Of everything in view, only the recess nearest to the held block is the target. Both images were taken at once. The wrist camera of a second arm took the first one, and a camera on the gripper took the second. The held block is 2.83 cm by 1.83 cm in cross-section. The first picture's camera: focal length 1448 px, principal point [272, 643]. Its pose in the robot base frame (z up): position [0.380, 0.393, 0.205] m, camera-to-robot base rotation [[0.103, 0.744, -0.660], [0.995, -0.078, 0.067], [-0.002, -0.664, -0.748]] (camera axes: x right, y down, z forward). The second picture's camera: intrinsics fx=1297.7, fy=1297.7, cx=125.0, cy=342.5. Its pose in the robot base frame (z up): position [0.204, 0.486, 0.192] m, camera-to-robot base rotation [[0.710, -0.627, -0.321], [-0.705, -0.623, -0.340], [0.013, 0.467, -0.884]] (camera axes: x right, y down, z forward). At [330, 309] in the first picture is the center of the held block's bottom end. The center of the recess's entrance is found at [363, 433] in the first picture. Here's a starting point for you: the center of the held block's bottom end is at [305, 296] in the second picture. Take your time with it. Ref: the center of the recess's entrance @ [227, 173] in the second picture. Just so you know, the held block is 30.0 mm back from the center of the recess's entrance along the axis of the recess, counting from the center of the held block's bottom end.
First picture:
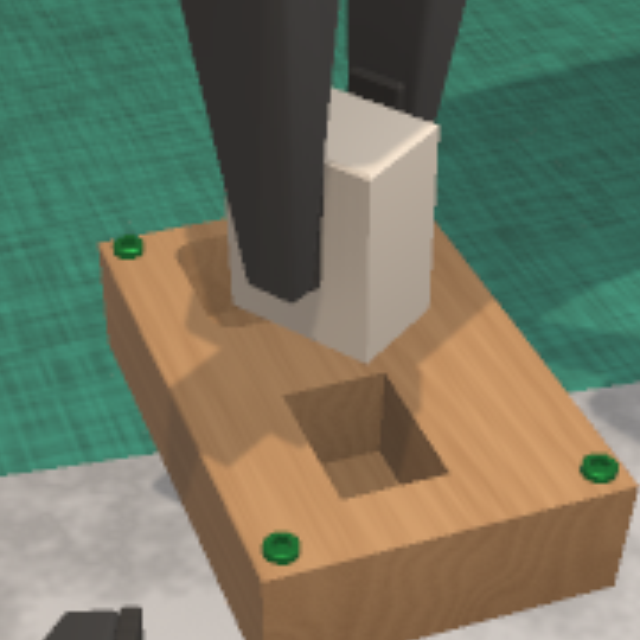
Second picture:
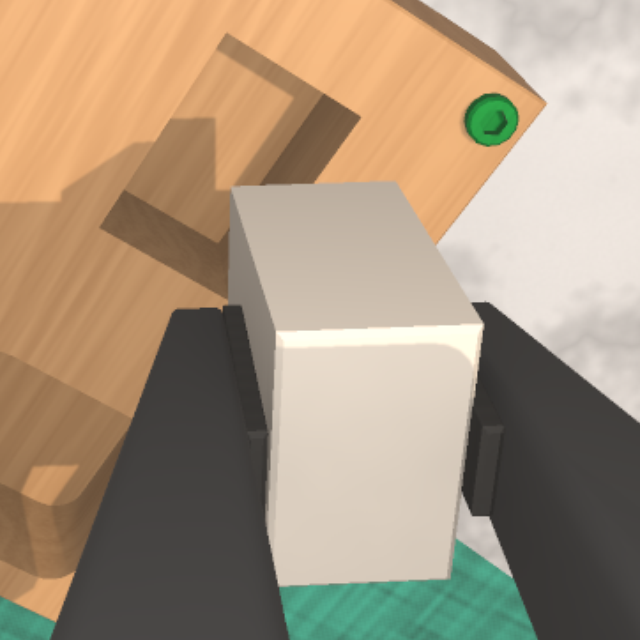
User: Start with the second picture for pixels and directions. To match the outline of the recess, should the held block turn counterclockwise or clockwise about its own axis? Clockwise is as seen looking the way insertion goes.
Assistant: clockwise

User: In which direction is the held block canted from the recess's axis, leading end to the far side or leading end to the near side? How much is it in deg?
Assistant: 1° to the near side

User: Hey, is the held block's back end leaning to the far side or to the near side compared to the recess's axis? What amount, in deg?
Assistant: 1° to the far side

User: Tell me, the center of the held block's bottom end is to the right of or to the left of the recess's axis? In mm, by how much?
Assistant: 5.3 mm right

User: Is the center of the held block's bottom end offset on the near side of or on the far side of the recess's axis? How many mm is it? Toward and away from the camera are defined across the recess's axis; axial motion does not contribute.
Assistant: 5.7 mm to the far side

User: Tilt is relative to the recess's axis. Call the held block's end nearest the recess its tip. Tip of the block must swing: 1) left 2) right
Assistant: 2

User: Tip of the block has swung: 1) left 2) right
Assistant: 1

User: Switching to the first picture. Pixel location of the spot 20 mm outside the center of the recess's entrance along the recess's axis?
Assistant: [368, 346]

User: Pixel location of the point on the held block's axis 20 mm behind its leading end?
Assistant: [329, 206]

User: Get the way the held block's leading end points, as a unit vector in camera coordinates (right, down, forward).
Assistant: [0.04, 0.65, 0.76]

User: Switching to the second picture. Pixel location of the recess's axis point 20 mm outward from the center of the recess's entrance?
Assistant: [241, 231]

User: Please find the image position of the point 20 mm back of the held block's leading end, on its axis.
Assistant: [338, 384]

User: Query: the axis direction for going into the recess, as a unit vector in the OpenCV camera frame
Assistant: [-0.01, -0.47, 0.88]

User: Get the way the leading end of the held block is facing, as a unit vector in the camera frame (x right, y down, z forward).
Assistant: [-0.05, -0.48, 0.88]

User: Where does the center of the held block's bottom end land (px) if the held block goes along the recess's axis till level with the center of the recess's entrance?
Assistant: [275, 200]

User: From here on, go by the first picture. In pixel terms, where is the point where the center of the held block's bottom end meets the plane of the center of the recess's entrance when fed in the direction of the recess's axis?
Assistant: [325, 443]

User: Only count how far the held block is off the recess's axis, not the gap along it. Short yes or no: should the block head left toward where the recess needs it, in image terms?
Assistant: No

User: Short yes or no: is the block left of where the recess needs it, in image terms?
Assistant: Yes

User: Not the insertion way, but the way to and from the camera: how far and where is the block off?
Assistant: 3.2 mm too close to the camera

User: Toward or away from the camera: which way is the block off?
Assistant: Toward the camera
